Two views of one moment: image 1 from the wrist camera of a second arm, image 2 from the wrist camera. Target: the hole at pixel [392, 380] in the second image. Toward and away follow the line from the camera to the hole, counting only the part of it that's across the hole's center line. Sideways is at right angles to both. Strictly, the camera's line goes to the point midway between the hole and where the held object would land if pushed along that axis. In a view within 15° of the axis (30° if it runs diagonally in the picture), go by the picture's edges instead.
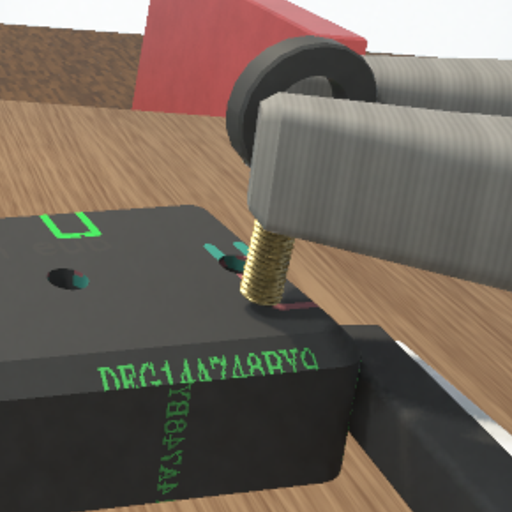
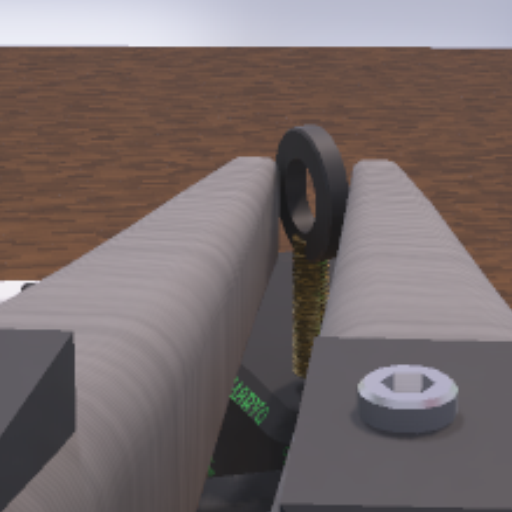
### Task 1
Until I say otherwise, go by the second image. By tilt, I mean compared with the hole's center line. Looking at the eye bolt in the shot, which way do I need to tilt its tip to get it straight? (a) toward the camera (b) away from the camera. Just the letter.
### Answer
a
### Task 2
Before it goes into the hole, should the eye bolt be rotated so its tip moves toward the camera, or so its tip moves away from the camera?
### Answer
It should be rotated so its tip moves toward the camera.
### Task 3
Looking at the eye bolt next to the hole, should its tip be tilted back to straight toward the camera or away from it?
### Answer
Its tip should be tilted back toward the camera.
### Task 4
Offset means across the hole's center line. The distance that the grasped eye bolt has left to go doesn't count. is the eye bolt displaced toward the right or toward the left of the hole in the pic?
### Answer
toward the left
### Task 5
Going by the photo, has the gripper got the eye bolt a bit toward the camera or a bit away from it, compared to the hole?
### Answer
A bit toward the camera, 1.0 mm.
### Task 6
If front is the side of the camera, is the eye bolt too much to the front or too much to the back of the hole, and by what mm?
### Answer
Too much to the front, 1.0 mm.
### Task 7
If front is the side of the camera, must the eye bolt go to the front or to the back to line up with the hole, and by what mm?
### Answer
To the back, 1.0 mm.
